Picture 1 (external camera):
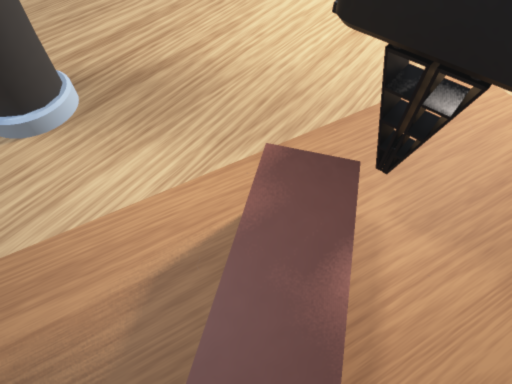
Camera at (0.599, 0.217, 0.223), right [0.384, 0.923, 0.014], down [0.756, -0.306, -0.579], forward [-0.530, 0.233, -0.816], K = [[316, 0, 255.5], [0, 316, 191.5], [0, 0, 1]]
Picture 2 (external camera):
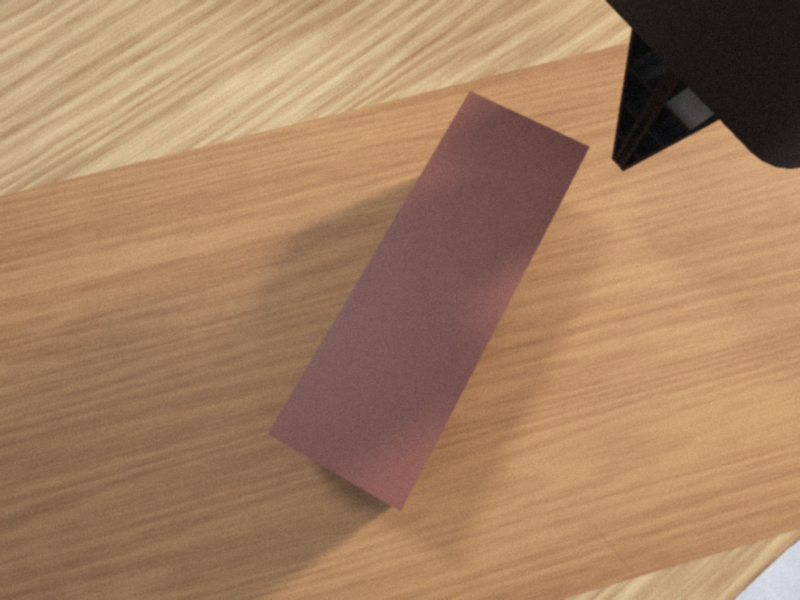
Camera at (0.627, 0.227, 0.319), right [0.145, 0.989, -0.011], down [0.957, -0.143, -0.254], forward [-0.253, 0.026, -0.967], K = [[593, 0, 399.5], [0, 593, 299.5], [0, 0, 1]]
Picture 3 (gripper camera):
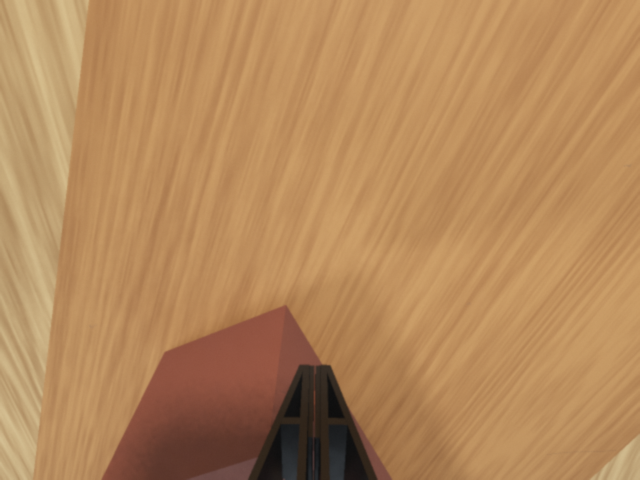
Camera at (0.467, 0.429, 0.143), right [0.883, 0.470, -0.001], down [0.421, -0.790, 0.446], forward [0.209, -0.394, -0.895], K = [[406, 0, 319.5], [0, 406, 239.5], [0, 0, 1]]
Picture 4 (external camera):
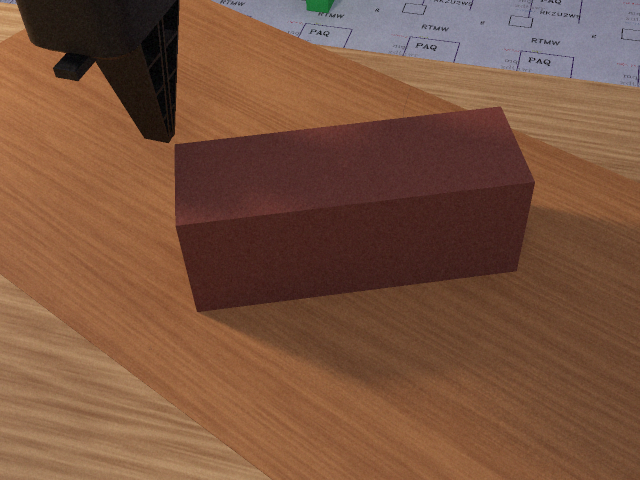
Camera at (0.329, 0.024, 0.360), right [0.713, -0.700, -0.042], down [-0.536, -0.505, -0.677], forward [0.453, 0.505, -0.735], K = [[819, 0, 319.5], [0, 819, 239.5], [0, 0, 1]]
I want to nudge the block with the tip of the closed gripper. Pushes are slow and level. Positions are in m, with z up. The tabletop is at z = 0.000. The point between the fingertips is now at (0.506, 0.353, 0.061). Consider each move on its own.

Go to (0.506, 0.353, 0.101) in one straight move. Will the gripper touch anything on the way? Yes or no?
No

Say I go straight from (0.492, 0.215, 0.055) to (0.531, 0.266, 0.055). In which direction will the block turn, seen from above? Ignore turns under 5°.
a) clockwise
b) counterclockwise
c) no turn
a

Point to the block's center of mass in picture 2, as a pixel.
(434, 301)

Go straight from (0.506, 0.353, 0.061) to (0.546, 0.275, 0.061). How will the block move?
It slides, and turns counterclockwise by about 15° (seen from above).

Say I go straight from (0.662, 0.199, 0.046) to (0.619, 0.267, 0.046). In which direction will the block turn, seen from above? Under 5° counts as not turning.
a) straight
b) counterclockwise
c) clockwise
b

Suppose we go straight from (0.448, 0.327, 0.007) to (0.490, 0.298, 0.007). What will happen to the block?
It slides along with almost no turn.
